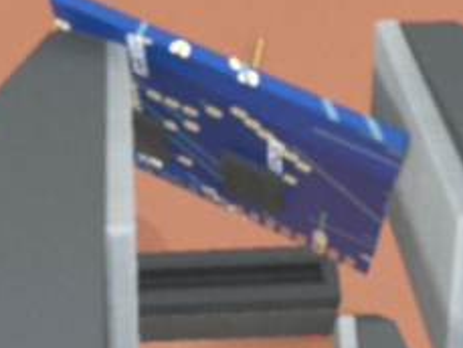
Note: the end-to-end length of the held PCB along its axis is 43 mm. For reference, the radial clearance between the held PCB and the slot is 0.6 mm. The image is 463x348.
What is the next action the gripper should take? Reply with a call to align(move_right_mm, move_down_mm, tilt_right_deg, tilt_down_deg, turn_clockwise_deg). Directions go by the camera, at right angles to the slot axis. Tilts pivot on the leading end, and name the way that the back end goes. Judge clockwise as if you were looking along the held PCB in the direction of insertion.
align(-6.2, 1.9, 0, 0, -28)
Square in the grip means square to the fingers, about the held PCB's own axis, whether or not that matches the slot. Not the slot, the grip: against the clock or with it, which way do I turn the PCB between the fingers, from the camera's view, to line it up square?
against
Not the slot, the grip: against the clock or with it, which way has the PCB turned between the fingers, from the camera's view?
with
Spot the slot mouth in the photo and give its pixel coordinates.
x=186, y=276
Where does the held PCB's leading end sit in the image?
x=227, y=203
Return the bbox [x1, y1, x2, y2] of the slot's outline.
[53, 260, 323, 292]
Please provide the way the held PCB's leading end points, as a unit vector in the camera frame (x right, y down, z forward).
[0.10, 0.54, 0.84]
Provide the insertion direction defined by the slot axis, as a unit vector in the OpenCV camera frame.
[0.10, 0.54, 0.84]
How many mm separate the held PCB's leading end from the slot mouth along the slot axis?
Unclear when looking along the axis: probably 15 to 34 mm. A side view would settle it.
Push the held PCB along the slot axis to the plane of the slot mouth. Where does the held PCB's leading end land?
x=231, y=261
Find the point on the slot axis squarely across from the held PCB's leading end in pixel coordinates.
x=177, y=220
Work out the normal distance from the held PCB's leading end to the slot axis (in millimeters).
6.5 mm
